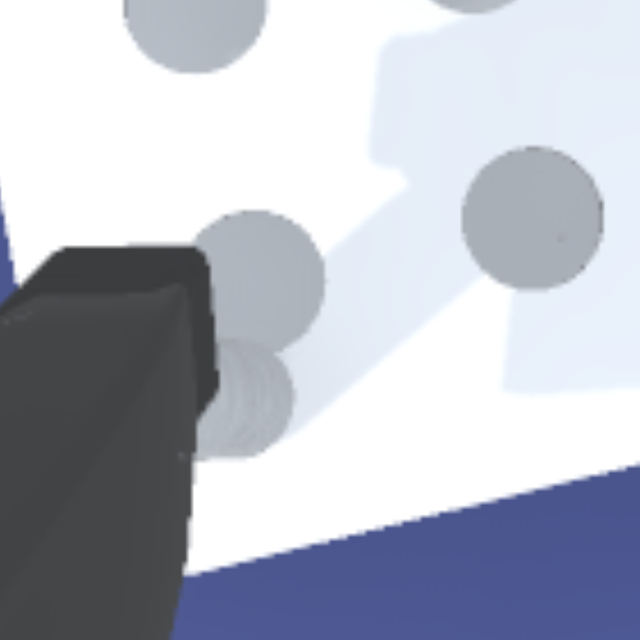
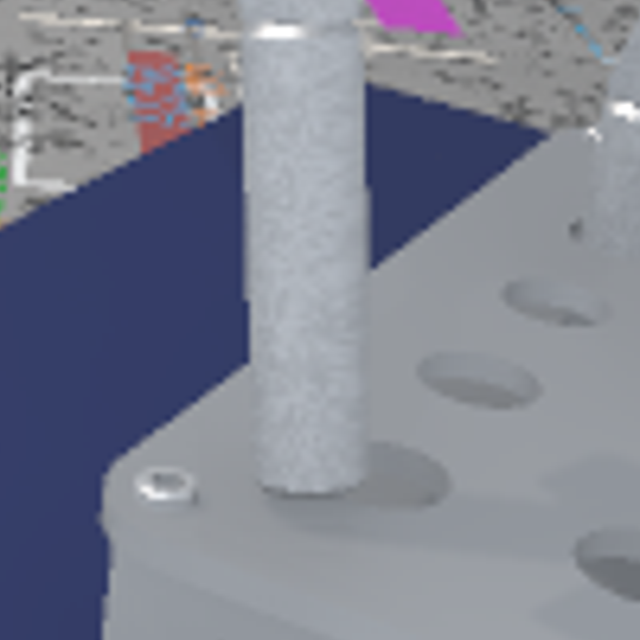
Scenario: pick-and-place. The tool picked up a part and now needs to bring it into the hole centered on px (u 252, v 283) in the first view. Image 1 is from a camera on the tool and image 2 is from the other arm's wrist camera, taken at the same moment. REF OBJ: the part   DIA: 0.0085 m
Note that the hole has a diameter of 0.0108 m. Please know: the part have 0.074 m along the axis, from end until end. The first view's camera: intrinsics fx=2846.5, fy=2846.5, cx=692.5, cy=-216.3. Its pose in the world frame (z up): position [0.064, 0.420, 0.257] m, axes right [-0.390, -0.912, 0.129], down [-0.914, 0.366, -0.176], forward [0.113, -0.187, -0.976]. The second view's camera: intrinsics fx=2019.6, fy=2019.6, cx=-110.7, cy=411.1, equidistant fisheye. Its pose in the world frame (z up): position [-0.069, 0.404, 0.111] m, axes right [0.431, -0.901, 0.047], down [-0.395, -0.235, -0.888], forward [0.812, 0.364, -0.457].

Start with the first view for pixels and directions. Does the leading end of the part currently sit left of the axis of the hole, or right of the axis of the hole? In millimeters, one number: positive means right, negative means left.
-0.7
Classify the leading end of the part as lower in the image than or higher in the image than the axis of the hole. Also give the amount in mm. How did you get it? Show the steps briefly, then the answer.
Leading end at [239, 399], hole at [252, 283]
Gap along the axis ≈ 1.6 mm
Pushed straight in, it lands at [240, 399]
Its miss has a component of 116.0 px down in the image
Scale that way ≈ 13.78 px/mm
Offset = 116.0 / 13.78 = 8.4 mm
=> 8.4 mm lower
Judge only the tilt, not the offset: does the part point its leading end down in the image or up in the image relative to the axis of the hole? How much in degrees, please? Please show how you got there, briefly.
Leading end at [239, 399]
10 mm back along its center line: [203, 397]
If it were straight, that would be at [236, 404]
The difference has a component of 7.1 px up in the image
At about 14.67 px/mm, that's 7.1 / 14.67 = 0.5 mm
Its rear end leans asin(0.5 / 10) = 3° that way, so its leading end points down in the image
=> 3 degrees down
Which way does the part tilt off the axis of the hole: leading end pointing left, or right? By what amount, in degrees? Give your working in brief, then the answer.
Leading end at [239, 399]
10 mm back along its center line: [203, 397]
If it were straight, that would be at [236, 404]
The difference has a component of 33.0 px left
At about 14.52 px/mm, that's 33.0 / 14.52 = 2.3 mm
Its rear end leans asin(2.3 / 10) = 13° that way, so its leading end points right
=> 13 degrees right
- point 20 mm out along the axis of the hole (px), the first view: [246, 281]
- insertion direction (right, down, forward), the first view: [-0.13, 0.18, 0.98]
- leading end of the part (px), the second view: [310, 485]
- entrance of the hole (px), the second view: [382, 473]
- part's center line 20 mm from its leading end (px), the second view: [306, 212]
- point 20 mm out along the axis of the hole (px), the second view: [424, 227]
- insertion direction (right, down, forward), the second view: [-0.05, 0.89, 0.46]
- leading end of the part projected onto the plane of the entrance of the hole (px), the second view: [307, 504]
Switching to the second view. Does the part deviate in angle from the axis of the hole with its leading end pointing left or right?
right
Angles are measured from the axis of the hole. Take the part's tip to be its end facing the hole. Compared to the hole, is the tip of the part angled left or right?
Right.
